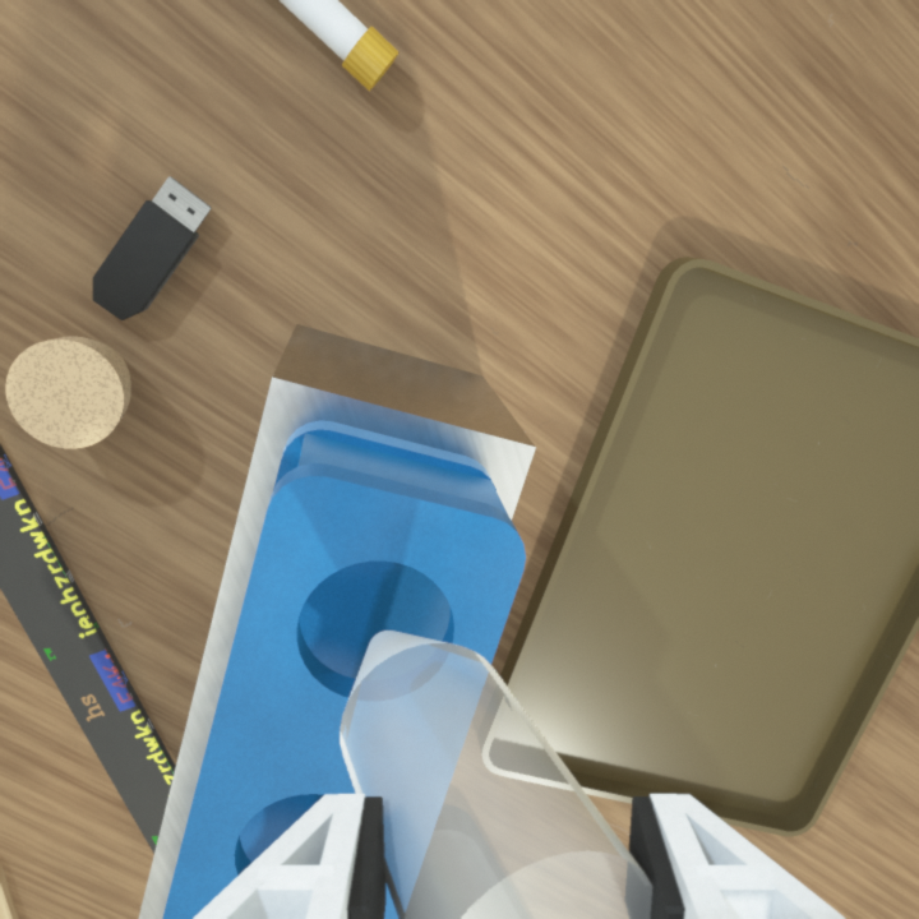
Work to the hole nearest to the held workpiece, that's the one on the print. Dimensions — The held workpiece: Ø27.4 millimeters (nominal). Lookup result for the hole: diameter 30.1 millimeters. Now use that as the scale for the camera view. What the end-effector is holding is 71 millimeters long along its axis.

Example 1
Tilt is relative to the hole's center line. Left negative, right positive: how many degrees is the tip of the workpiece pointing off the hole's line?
-12°
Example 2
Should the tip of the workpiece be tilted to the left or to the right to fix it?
The tip should be tilted to the right.
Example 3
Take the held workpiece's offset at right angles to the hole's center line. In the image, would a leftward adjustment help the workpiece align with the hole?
Yes
